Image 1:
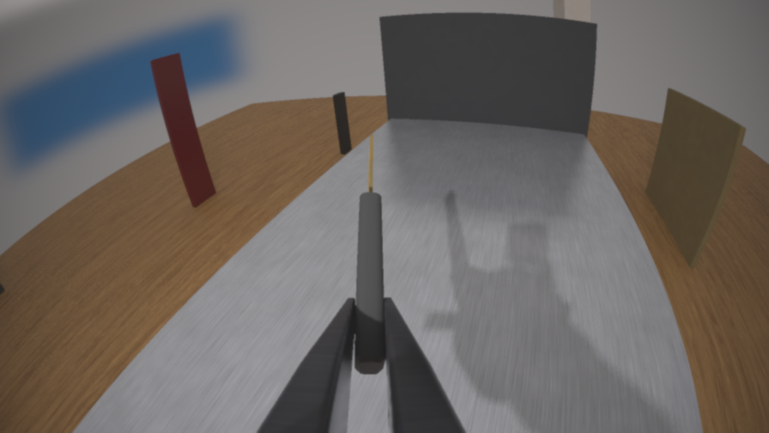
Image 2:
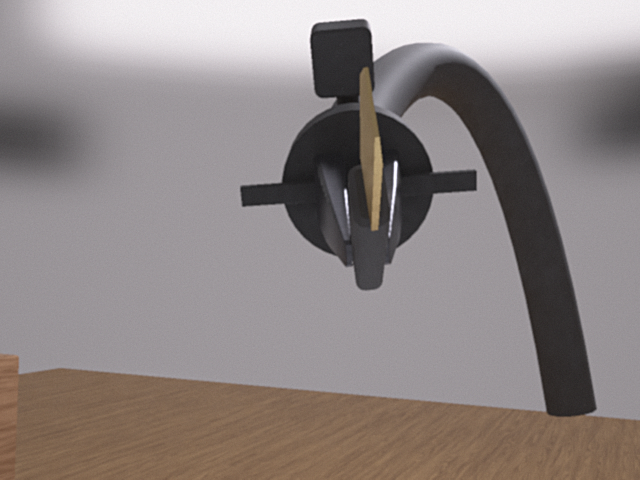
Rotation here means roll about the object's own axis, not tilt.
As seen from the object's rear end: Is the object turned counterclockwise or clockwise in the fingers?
clockwise
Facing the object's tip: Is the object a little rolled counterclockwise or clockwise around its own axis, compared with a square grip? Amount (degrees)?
counterclockwise, 4°
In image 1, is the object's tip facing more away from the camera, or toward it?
away
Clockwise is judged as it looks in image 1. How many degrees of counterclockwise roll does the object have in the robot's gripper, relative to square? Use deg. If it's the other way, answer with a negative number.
-4
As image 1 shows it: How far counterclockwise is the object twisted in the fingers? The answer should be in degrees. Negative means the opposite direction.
-4
